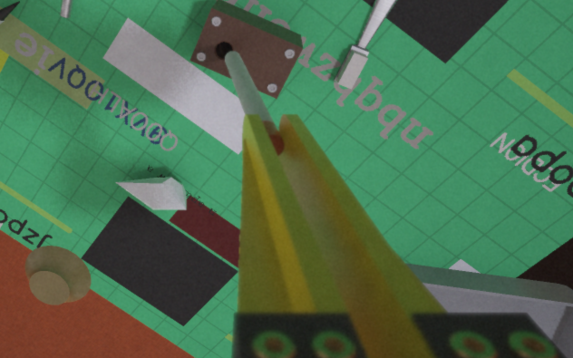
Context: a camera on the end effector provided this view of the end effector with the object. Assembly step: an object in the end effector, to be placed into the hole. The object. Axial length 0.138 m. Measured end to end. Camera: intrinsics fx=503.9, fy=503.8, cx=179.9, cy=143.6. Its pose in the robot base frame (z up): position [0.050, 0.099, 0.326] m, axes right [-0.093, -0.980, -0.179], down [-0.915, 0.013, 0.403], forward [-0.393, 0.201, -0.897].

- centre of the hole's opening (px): (223, 50)
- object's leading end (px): (229, 50)
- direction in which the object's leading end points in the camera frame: [-0.01, -0.40, 0.92]

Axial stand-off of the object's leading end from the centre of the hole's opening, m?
Unclear from nearly end-on: about 0.0000 to 0.0270 m. A side view would help.
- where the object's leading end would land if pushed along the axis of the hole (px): (229, 50)

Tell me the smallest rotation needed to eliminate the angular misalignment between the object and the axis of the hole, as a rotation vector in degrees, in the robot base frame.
[-11, 0, 0]

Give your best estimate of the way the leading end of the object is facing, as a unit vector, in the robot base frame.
[0.01, 0.19, -0.98]

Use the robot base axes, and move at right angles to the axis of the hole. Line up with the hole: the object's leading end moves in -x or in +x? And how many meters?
0.0002 m +x

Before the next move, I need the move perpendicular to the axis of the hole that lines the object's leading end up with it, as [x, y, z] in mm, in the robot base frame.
[0.2, 3.1, 0.0]

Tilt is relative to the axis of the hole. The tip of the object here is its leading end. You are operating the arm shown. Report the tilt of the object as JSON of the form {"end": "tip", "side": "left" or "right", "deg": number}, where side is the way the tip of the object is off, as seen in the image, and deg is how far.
{"end": "tip", "side": "left", "deg": 11}

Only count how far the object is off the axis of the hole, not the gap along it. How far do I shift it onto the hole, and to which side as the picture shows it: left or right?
3.1 mm to the left

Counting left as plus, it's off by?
-3.1 mm
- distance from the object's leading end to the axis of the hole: 0.0031 m
